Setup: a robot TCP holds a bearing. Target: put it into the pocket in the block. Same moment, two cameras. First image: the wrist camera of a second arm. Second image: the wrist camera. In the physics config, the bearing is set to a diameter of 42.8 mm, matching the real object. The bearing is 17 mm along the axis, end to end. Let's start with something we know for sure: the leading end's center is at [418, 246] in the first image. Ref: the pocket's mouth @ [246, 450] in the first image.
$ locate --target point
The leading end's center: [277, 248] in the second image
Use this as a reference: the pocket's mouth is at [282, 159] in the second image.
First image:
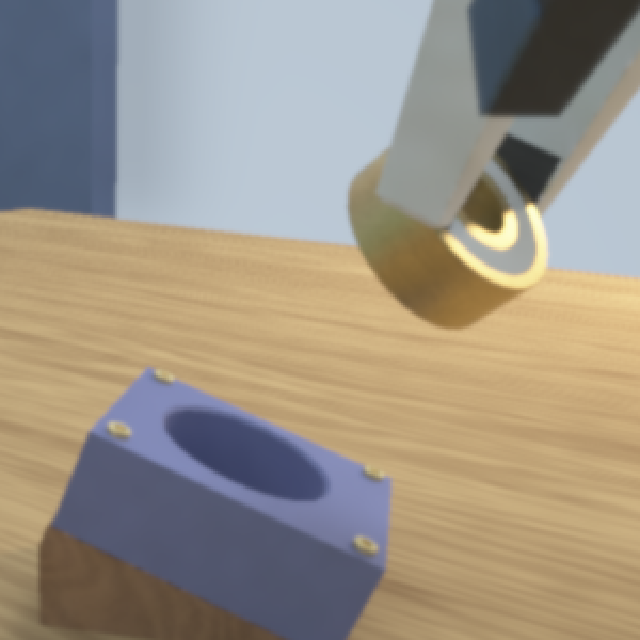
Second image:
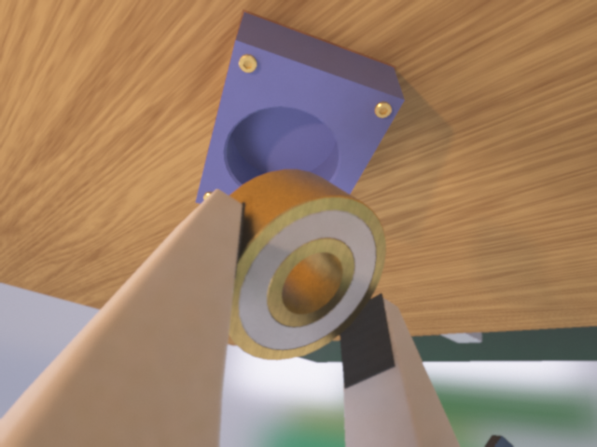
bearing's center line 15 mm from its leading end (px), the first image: [470, 207]
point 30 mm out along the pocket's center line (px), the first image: [298, 341]
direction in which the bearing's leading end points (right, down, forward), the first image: [-0.53, 0.39, 0.75]
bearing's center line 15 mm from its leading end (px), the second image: [308, 279]
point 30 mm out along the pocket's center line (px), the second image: [278, 212]
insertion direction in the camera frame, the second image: [0.01, -0.70, 0.72]
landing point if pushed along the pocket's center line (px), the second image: [285, 124]
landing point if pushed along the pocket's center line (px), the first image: [304, 471]

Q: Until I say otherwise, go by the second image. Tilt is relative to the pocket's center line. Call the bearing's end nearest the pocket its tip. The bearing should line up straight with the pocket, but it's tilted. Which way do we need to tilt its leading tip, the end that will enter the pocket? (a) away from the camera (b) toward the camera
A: b

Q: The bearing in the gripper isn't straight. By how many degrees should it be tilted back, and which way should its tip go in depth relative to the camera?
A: 18°, tip toward the camera

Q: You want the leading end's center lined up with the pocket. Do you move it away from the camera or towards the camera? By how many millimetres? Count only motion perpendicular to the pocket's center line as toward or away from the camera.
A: away, 15.5 mm

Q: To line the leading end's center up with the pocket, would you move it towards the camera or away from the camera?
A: away

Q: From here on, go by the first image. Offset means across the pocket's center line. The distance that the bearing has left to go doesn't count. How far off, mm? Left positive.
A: -14.9 mm

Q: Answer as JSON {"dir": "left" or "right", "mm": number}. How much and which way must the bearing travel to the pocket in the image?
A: {"dir": "left", "mm": 14.9}
